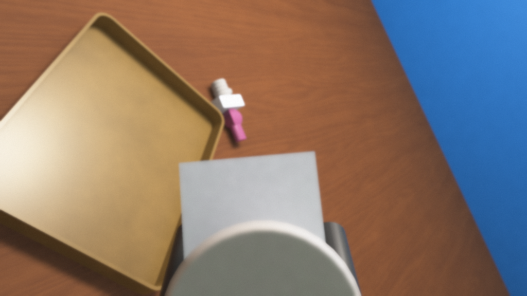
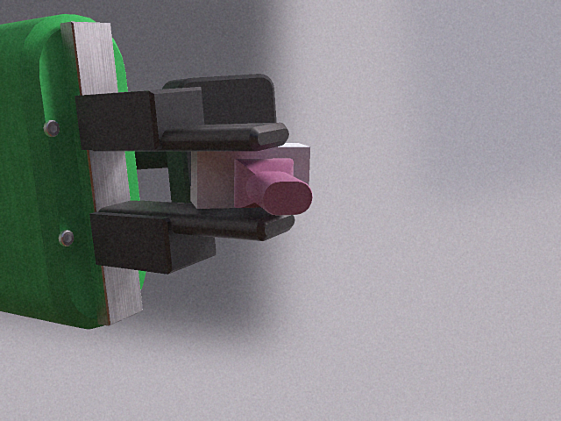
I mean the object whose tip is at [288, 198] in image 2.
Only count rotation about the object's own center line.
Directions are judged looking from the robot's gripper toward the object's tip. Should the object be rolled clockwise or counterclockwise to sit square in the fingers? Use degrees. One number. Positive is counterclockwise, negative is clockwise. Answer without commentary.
-6

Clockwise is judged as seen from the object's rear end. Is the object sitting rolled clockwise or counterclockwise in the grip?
counterclockwise
